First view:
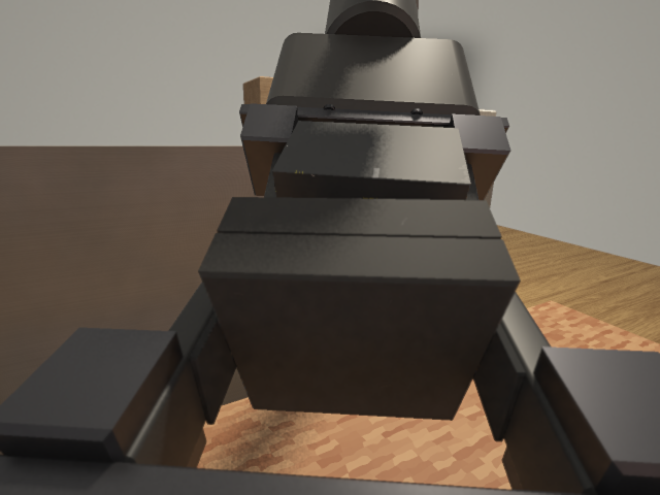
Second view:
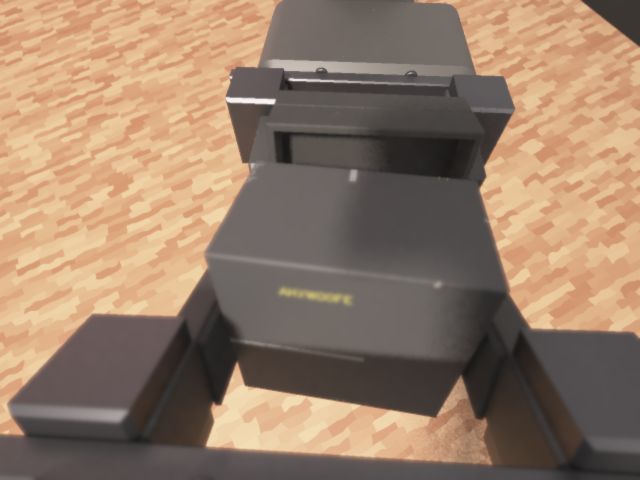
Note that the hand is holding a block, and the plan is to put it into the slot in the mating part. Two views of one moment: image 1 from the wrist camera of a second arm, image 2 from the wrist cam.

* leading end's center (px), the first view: (363, 249)
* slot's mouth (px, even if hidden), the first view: (354, 282)
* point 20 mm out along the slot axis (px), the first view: (355, 234)
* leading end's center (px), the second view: (354, 249)
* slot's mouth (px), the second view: (363, 214)
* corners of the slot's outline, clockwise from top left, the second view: (273, 130), (475, 139), (429, 275), (284, 266)
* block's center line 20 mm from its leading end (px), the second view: (347, 307)
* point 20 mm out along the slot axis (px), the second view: (365, 261)
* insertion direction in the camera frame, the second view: [0.07, -0.68, 0.73]
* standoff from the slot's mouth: 14.3 mm
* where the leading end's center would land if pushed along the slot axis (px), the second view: (354, 216)
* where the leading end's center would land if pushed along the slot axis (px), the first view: (363, 285)
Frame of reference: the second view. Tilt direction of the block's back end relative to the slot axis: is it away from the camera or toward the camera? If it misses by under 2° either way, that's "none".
none
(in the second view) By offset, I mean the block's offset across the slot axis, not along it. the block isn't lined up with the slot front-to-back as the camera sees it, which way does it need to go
forward, toward the camera
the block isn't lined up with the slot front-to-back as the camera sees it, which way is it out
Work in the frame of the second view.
back, away from the camera
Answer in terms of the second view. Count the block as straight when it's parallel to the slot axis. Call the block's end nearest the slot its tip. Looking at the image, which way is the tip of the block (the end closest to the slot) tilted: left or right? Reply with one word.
right
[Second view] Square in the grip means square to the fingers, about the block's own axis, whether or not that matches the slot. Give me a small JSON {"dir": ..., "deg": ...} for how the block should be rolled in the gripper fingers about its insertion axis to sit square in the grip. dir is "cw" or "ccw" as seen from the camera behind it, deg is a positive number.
{"dir": "ccw", "deg": 3}
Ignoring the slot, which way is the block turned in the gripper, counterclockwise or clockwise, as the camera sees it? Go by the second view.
It's turned clockwise in the gripper.
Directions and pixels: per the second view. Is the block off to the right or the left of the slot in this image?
The left
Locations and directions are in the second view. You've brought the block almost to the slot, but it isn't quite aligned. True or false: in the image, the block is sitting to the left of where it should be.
True
